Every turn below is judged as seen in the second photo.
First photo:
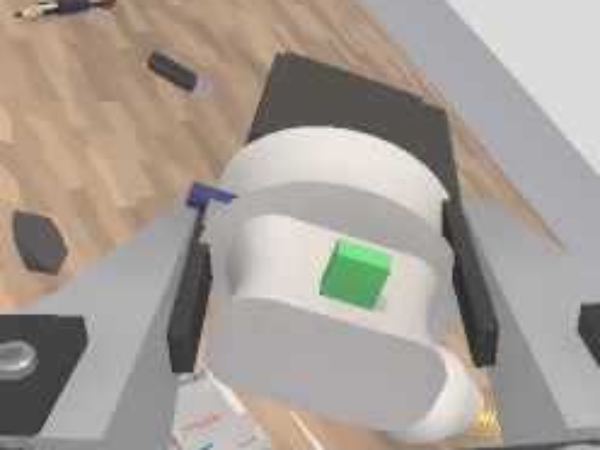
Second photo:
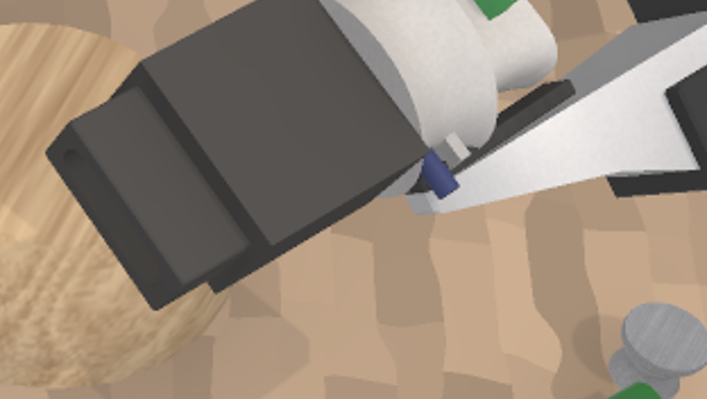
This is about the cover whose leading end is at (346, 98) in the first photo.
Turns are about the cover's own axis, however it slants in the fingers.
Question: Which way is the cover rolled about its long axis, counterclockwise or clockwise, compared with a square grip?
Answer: counterclockwise
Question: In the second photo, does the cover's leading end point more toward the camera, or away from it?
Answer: toward
